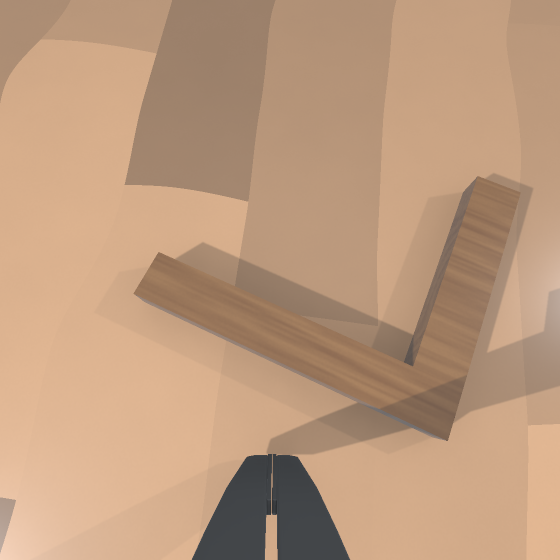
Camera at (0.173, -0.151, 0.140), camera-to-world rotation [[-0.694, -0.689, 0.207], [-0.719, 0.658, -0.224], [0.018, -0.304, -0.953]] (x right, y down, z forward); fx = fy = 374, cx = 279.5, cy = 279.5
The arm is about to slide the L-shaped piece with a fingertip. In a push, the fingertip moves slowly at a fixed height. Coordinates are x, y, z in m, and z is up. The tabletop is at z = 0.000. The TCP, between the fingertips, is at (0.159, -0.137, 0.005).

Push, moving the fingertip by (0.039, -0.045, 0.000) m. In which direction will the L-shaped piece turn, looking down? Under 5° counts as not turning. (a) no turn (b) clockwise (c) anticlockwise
b
